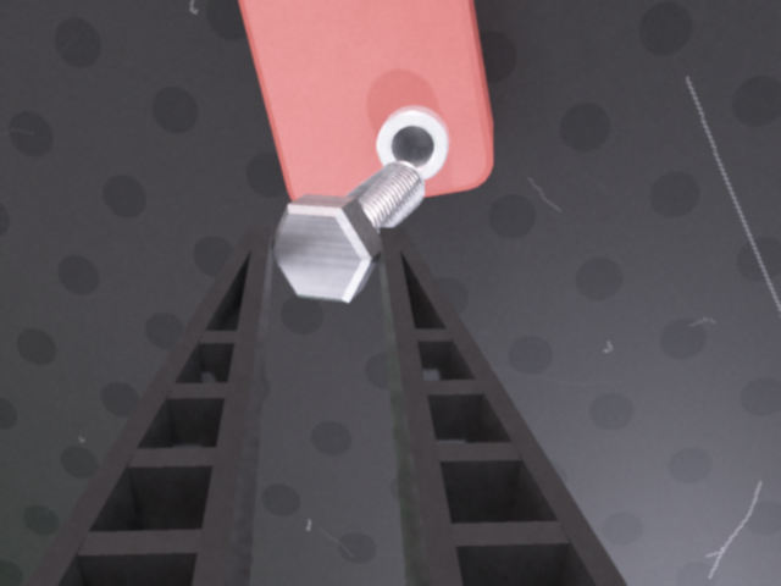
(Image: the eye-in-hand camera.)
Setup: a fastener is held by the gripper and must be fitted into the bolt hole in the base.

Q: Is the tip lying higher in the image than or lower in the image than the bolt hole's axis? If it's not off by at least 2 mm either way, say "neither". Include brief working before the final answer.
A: Tip at (402, 185), bolt hole at (412, 148)
Gap along the axis ≈ 39.2 mm
Pushed straight in, it lands at (420, 126)
Its miss has a component of 21.3 px toward the top of the picture
Scale that way ≈ 5.09 px/mm
Offset = 21.3 / 5.09 = 4.2 mm
Answer: Higher

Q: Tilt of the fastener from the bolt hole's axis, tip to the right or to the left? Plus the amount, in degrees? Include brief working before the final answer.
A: Tip at (402, 185)
30 mm back along its center line: (316, 255)
If it were straight, that would be at (379, 255)
The difference has a component of 64.5 px to the left
At about 8.05 px/mm, that's 64.5 / 8.05 = 8.0 mm
Its rear end leans asin(8.0 / 30) = 15° that way, so its tip points to the right
Answer: Right, 15°

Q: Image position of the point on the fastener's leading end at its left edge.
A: (378, 182)

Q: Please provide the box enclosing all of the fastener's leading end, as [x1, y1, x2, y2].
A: [378, 160, 425, 209]

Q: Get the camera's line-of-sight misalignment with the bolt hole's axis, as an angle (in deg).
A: 15°

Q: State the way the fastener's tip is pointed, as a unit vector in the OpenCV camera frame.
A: [0.37, -0.40, 0.84]

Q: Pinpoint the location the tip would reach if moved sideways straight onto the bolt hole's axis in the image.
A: (391, 210)
